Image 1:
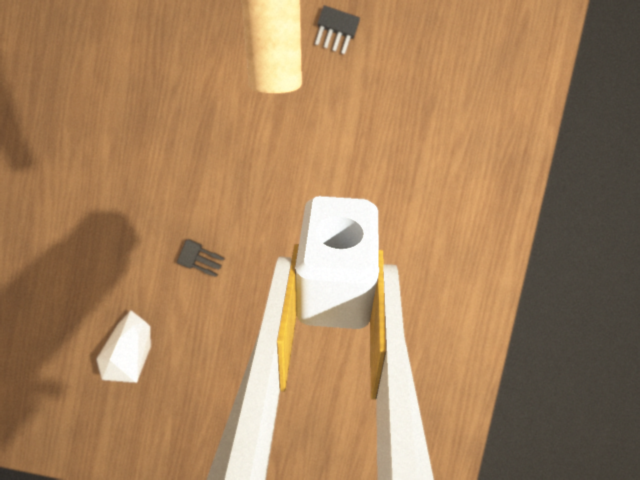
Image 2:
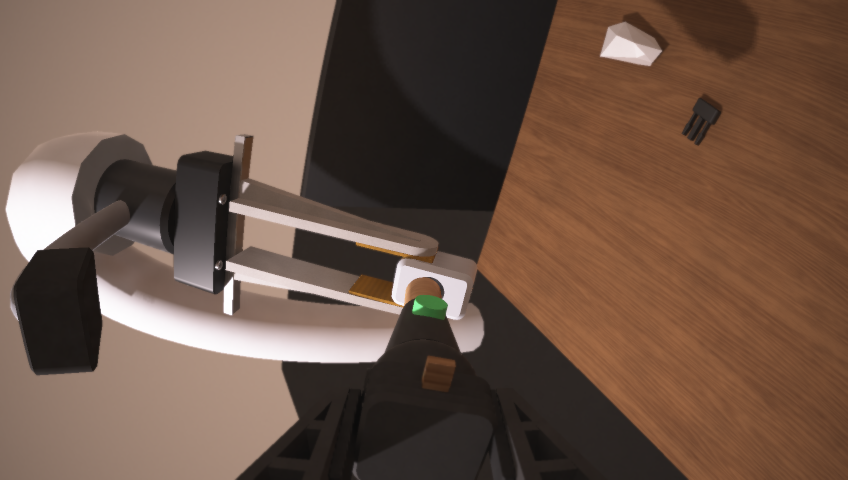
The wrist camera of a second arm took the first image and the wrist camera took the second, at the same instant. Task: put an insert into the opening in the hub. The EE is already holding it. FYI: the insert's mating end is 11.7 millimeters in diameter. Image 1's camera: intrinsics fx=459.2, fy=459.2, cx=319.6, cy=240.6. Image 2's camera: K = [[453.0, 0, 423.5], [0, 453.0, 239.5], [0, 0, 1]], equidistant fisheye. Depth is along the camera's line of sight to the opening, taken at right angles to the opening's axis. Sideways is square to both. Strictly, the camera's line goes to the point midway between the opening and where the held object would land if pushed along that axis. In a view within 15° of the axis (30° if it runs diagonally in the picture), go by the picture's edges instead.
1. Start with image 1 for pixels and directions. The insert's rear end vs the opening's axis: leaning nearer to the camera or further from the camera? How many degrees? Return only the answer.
11 degrees further
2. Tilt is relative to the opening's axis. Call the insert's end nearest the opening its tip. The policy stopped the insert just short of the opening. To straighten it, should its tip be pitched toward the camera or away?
Its tip should be pitched away from the camera.
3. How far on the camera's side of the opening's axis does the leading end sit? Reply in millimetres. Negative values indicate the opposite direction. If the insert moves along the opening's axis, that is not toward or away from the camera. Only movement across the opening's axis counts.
-3.9
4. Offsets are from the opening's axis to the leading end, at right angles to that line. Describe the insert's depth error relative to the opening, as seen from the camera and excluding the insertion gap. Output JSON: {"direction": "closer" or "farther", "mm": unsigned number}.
{"direction": "farther", "mm": 3.9}
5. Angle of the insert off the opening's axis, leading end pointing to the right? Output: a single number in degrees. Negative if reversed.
1
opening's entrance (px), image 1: (339, 232)
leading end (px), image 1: (275, 86)
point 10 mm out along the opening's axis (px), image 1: (341, 204)
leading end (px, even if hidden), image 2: (423, 293)
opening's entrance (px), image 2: (428, 291)
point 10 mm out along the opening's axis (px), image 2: (424, 300)
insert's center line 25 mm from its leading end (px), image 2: (422, 327)
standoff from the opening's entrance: 40.9 mm
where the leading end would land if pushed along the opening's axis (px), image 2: (442, 256)
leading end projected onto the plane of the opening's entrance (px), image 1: (281, 222)
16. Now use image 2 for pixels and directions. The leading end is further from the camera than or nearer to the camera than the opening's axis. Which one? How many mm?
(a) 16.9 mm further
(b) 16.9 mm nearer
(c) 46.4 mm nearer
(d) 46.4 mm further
b
